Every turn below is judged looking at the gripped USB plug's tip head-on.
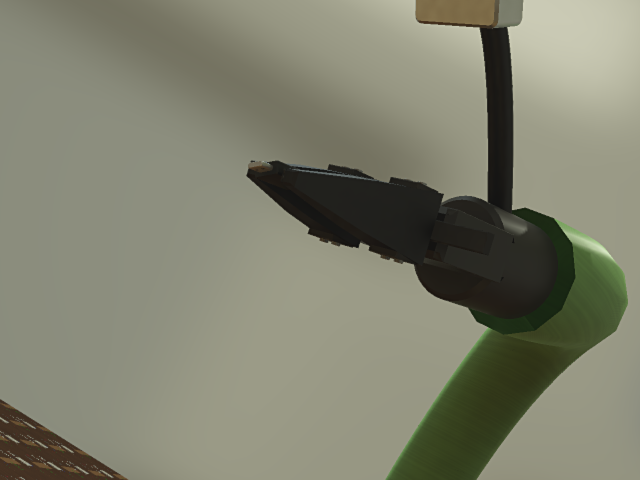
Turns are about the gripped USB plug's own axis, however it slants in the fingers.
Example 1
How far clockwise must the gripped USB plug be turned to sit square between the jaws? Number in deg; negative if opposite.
18
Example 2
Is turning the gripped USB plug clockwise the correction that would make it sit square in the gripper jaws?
yes
